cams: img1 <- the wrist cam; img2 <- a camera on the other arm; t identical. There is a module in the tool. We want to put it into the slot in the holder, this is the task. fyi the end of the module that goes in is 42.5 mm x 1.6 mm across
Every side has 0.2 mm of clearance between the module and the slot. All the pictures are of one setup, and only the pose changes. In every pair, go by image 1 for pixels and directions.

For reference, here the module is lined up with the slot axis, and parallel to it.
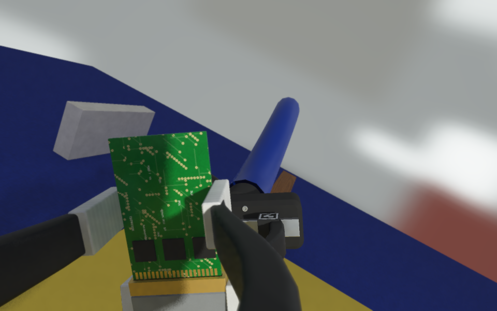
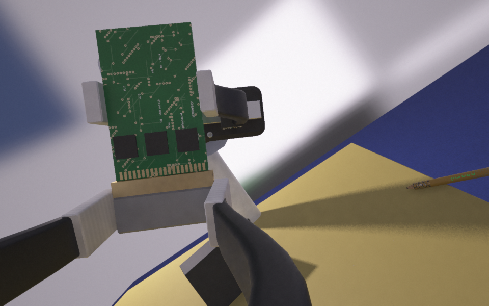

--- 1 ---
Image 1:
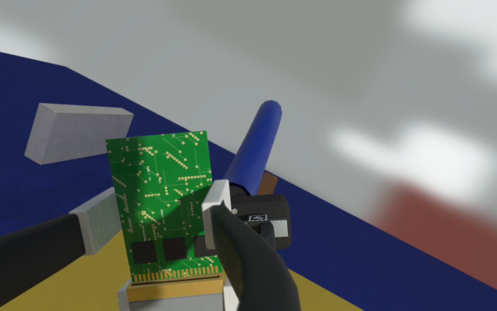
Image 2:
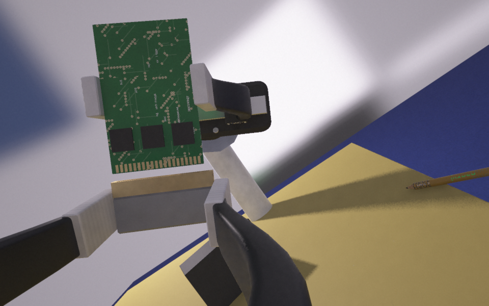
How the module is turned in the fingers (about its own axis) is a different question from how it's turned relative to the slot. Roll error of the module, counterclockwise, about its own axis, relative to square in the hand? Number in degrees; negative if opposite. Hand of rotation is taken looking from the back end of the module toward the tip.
6
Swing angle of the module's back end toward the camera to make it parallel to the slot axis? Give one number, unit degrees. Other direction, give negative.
0
